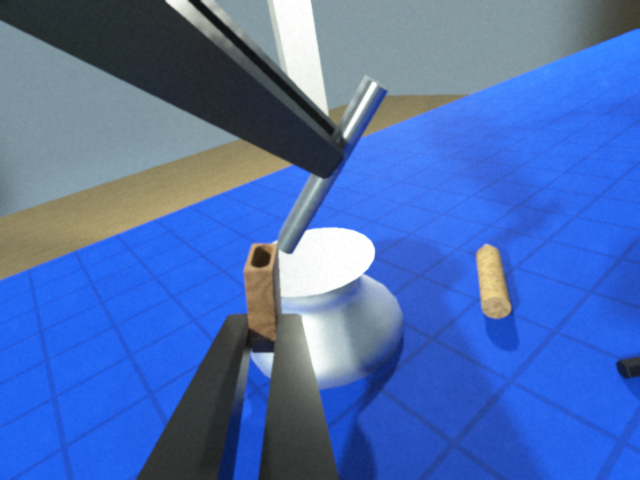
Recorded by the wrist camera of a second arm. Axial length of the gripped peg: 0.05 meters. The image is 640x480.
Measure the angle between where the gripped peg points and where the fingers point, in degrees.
82
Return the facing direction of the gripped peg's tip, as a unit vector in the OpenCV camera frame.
[-0.47, 0.78, 0.42]
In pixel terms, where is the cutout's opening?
(261, 255)
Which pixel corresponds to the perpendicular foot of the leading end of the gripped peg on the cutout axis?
(261, 243)
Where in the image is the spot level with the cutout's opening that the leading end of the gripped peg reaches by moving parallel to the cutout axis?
(286, 254)
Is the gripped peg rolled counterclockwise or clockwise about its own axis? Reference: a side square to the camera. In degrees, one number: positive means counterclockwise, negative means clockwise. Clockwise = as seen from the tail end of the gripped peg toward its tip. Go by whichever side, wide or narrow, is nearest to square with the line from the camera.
10
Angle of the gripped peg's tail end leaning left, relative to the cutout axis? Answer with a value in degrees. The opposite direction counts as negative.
-28
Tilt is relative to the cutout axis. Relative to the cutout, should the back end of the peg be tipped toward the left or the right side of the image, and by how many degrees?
Toward the left side, 28 degrees
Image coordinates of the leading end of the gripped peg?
(286, 241)
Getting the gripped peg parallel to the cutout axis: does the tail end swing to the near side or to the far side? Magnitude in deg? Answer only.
5 deg to the far side
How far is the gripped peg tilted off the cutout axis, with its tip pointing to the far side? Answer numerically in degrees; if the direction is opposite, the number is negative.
5
